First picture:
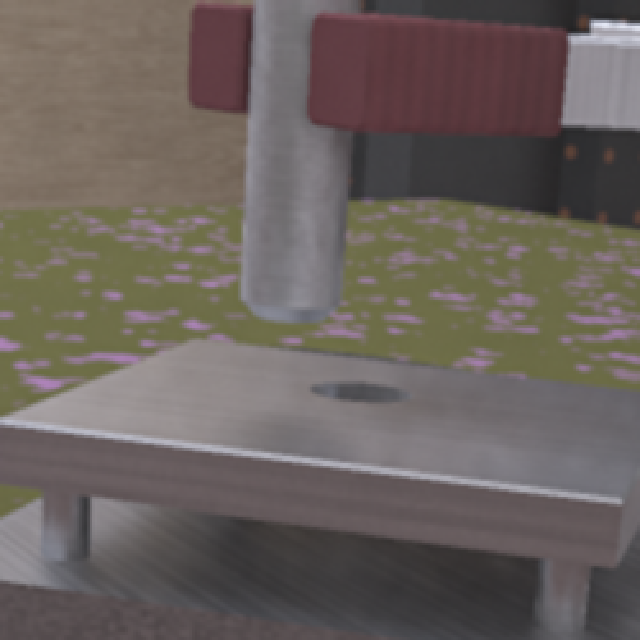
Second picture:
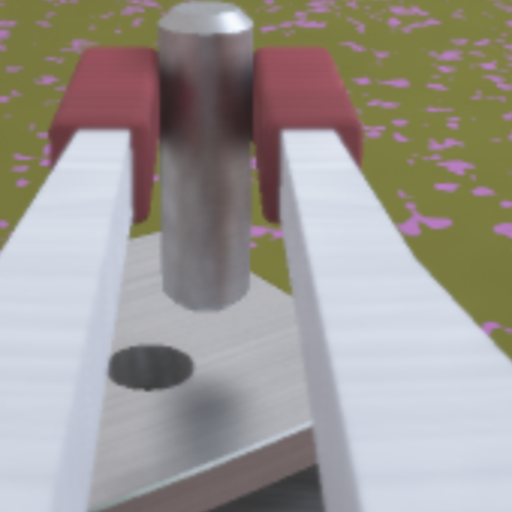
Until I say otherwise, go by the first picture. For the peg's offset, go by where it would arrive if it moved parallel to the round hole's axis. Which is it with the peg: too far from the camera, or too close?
Too far from the camera, 2 mm.
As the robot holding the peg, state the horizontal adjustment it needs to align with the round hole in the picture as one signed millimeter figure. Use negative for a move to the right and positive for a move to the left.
-9 mm
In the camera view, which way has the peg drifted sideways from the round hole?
To the left
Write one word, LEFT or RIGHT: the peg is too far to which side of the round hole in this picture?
LEFT
